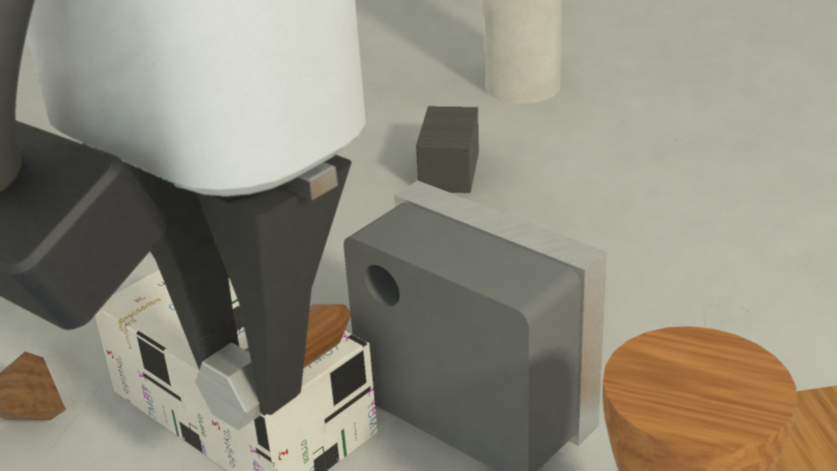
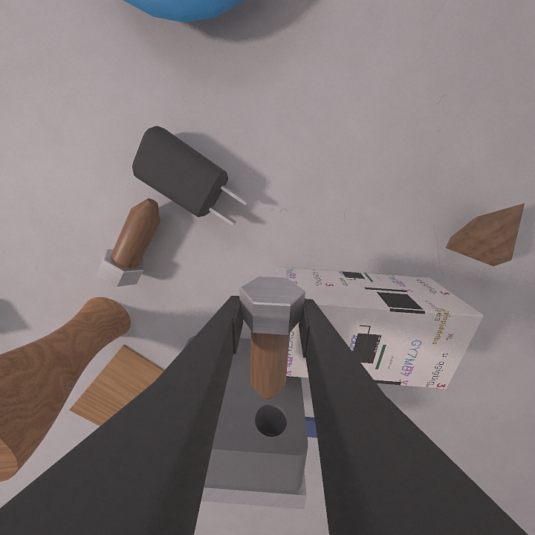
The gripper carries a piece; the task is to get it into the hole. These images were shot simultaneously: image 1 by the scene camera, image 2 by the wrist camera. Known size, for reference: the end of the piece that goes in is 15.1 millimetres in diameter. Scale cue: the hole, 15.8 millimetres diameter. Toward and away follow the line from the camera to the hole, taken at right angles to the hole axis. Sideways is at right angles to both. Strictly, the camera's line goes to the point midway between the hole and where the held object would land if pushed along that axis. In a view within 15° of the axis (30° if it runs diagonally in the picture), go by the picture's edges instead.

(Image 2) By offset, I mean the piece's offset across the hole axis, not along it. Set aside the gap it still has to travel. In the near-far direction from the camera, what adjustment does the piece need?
Move it farther from the camera.
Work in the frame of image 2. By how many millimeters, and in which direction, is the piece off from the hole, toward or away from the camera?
2.4 mm toward the camera
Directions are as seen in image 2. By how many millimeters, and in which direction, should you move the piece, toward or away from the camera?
2.4 mm away from the camera
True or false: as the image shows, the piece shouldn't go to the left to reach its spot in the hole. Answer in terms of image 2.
True
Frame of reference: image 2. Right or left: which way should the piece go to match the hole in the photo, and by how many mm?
Right, 2.3 mm
